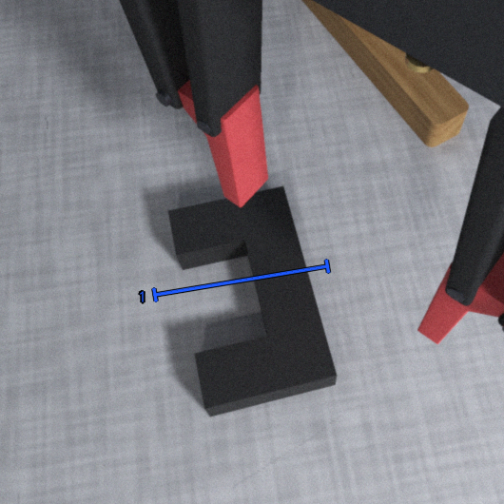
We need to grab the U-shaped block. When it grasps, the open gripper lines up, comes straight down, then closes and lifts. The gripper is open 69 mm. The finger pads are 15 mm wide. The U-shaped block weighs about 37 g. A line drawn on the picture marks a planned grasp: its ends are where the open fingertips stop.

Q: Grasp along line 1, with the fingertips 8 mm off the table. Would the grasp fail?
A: No
